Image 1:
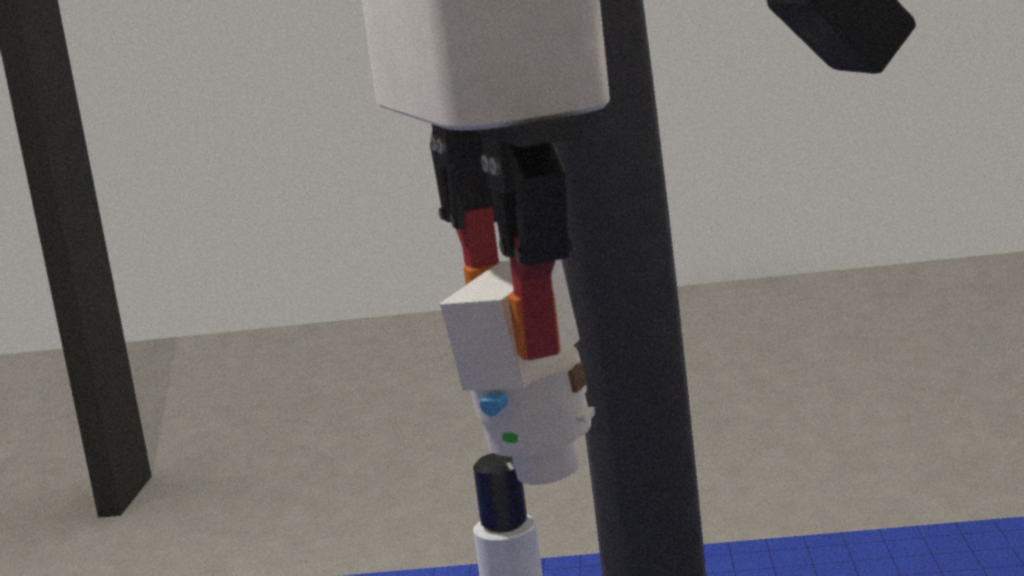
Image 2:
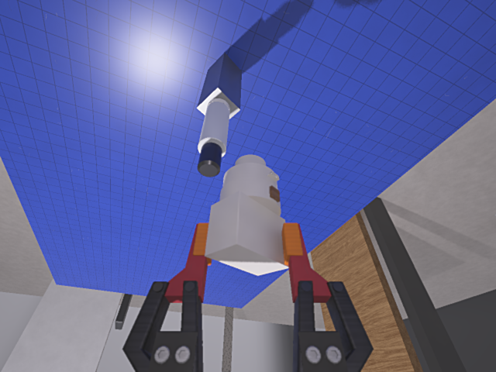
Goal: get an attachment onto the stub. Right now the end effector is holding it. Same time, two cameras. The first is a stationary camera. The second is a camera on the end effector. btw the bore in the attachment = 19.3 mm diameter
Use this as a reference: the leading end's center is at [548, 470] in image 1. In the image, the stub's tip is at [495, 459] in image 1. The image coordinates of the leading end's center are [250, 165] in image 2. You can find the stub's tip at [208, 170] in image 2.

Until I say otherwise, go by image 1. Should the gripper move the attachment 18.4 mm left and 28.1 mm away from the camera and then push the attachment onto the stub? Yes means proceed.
No. Swing the attachment's back end 7 degrees right, pivoting on its leading end. Then make that move, and guide it straight on.
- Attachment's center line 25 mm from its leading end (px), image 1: [532, 405]
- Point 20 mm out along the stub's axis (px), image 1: [489, 408]
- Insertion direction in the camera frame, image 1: [0.12, 0.96, 0.25]
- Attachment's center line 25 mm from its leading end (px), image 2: [250, 193]
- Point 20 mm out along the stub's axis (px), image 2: [205, 190]
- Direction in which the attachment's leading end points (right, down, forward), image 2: [0.02, -0.80, 0.60]
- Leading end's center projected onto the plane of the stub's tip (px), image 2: [250, 161]
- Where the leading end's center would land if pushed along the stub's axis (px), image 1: [550, 481]
